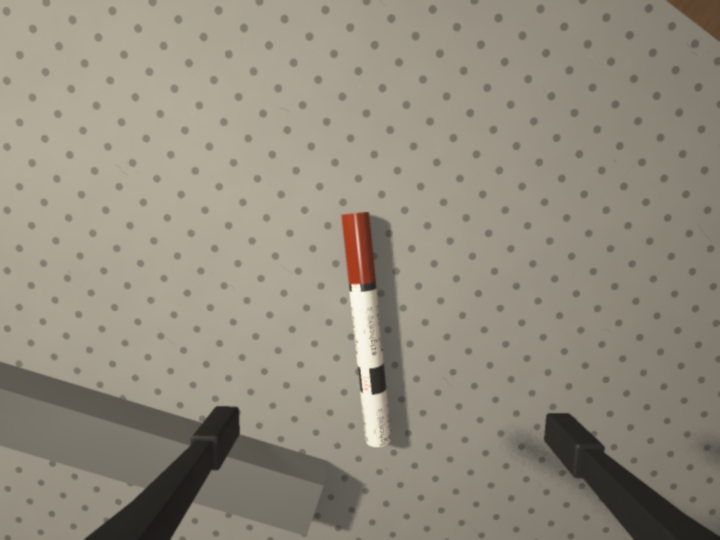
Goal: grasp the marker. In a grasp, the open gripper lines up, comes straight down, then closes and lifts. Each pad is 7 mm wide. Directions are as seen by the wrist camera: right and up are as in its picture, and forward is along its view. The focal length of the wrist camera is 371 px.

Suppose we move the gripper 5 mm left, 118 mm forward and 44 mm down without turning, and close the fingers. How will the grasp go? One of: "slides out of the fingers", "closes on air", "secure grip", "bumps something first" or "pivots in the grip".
secure grip

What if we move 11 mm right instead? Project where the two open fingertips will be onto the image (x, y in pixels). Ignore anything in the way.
(275, 420) and (580, 427)

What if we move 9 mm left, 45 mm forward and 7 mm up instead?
(253, 363) and (472, 367)

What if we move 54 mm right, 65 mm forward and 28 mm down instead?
(394, 425) and (588, 429)

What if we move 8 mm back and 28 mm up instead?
(231, 334) and (557, 341)
